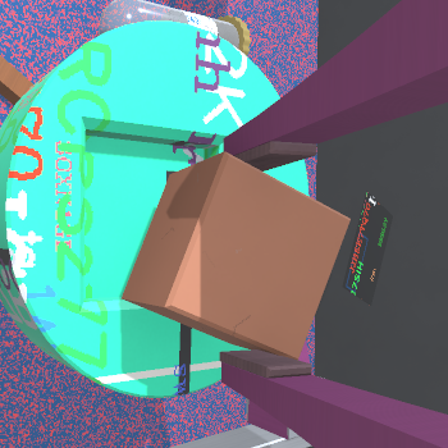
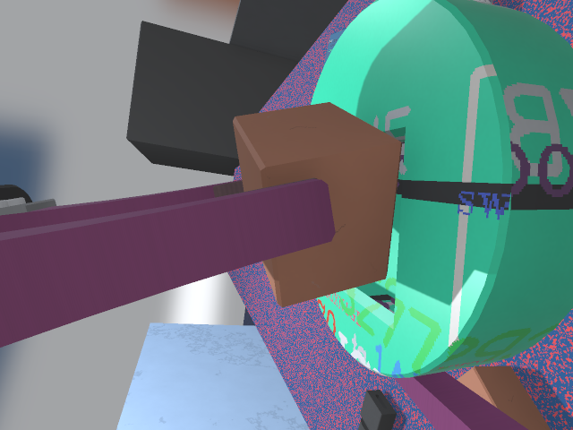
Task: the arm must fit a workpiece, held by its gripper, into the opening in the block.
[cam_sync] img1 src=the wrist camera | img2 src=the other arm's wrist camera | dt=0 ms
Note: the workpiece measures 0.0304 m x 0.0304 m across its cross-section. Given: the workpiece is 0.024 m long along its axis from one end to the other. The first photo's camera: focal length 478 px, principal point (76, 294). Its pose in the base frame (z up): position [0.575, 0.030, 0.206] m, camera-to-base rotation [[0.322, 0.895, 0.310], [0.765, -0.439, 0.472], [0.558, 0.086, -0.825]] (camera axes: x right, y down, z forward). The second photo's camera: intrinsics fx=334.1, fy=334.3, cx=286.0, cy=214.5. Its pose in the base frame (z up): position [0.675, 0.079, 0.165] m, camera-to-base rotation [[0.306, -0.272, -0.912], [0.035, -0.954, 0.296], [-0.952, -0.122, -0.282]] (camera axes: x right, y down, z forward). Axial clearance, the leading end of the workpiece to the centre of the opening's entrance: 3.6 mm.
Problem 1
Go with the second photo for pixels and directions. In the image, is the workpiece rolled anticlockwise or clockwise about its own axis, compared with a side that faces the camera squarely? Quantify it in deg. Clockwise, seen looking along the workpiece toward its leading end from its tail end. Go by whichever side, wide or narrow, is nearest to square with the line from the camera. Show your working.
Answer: Across its leading end, its midline runs from (356, 236) to (362, 121)
Square to the camera, that would run from (371, 246) to (346, 121)
So it's rolled about 30° clockwise
Final answer: 30° clockwise
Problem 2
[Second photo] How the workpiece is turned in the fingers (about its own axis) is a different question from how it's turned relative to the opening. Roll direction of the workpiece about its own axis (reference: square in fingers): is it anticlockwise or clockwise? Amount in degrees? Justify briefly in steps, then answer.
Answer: Across its leading end, its midline runs from (356, 236) to (362, 121)
Square in the fingers, that would run from (367, 245) to (349, 119)
So it's rolled about 23° clockwise
Final answer: 23° clockwise
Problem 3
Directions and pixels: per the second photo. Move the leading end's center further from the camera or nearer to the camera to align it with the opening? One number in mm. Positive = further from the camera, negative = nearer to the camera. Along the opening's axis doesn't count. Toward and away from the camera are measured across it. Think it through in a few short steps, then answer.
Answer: The second photo: leading end at (359, 184), opening at (351, 218)
The first photo: leading end at (199, 261), opening at (160, 219)
Let g be the gap along the axis, d the offset away from the second photo's camera, and s the offset downward in the second photo
s ≈ -8.2 mm
In the second photo it looks -1.9 mm out along the axis: 0.89 g + 0.46 d + 0.02 s = -1.9
In the first photo it looks 10.4 mm across the axis (down is positive): -1.0 d + 0.02 s = 10.4
Solving: g = 3.5 mm, d = -10.6 mm
Final answer: 10.6
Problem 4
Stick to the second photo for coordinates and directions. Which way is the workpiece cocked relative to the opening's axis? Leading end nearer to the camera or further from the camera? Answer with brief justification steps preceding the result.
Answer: If it were straight, the workpiece would be seen about 61° from end-on
It's seen about 65° from end-on
Its tail end leans 65 - 61 = 4° further from the camera, so its leading end points nearer to the camera
Final answer: Nearer
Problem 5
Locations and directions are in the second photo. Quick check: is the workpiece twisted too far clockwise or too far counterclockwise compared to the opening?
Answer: clockwise
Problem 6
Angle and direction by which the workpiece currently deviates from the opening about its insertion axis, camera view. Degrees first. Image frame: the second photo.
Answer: 23° clockwise
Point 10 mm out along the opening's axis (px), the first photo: (188, 217)
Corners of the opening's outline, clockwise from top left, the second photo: (325, 150), (398, 138), (388, 316), (321, 268)
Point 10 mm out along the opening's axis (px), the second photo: (315, 219)
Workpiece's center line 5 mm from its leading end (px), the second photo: (338, 188)
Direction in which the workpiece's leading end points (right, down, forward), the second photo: [0.96, -0.21, 0.20]
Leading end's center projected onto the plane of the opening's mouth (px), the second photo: (373, 184)
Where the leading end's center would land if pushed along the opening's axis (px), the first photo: (189, 261)
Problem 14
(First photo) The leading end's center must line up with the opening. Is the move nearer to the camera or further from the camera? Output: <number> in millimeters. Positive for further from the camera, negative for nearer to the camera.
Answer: -9.1
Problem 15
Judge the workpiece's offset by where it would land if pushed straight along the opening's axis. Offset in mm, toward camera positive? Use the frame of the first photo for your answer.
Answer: -9.1 mm
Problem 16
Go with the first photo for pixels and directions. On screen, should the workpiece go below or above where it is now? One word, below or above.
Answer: above
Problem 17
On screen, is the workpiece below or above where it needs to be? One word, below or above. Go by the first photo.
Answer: below
